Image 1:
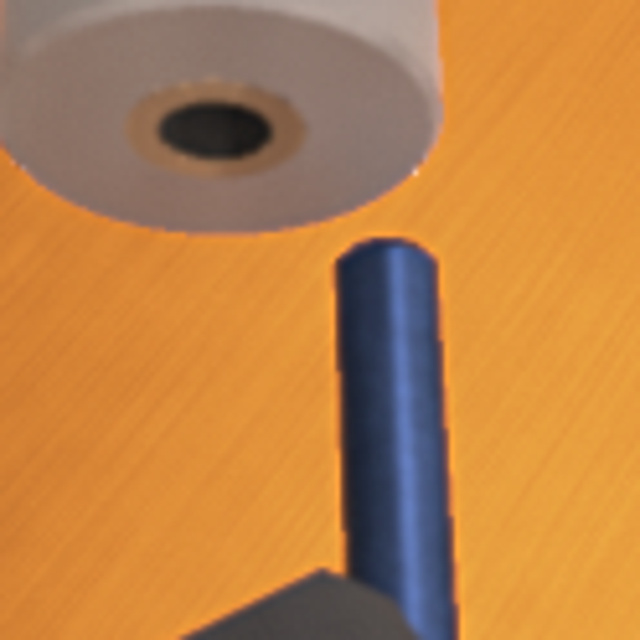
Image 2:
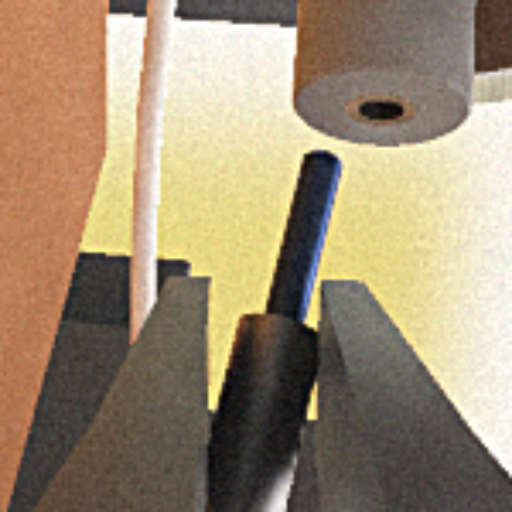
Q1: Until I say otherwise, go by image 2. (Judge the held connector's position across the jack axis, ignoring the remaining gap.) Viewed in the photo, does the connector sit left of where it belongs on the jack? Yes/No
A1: Yes
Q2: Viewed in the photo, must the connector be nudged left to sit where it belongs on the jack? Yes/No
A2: No
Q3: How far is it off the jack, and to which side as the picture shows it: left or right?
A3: 5.1 mm to the left
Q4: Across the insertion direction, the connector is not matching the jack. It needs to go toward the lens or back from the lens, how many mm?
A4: Toward the lens, 7.0 mm.
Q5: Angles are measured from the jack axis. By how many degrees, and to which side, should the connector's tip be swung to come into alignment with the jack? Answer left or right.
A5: 10 degrees, left
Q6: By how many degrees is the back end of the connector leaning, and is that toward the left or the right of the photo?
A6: 10°, toward the left.
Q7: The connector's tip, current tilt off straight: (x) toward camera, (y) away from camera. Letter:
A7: x
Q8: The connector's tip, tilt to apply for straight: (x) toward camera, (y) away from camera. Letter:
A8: y
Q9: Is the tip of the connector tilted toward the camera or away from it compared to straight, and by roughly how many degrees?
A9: Toward the camera, 2°
